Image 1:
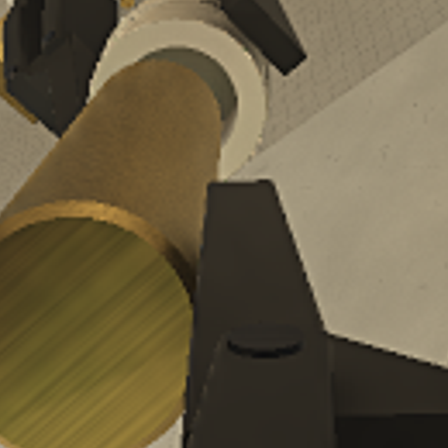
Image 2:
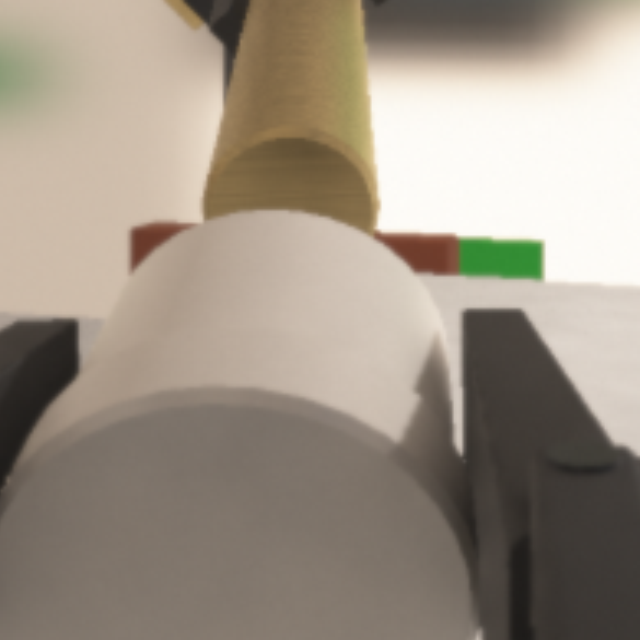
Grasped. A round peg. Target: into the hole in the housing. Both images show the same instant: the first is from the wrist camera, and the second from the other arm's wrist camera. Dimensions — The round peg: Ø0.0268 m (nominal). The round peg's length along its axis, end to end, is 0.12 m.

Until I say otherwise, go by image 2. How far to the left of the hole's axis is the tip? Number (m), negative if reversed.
0.002

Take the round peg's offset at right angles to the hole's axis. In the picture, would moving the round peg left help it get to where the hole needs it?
No

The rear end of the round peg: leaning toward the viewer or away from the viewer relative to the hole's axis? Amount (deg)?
1° toward

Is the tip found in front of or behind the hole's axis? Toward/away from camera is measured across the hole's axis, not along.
in front

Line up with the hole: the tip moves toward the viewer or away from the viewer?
away

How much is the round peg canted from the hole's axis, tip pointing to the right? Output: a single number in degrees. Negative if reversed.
4

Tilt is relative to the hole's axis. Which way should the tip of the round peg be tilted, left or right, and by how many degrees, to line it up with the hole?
Left, 4 degrees

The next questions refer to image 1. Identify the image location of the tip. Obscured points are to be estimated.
[155, 124]

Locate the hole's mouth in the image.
[177, 106]

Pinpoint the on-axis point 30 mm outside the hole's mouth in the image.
[167, 140]

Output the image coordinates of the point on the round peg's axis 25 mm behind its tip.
[146, 149]

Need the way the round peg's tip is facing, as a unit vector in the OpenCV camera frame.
[0.01, -0.01, 1.00]

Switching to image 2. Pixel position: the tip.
[291, 211]

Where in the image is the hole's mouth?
[277, 364]

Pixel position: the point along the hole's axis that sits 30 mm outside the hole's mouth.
[300, 252]

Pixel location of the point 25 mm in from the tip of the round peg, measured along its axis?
[296, 145]

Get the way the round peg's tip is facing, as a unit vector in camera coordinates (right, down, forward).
[0.08, 0.36, -0.93]

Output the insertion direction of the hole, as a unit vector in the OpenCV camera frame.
[0.01, 0.32, -0.95]

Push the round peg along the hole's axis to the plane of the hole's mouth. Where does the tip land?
[263, 332]

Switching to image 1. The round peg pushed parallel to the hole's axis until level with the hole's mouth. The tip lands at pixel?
[169, 88]
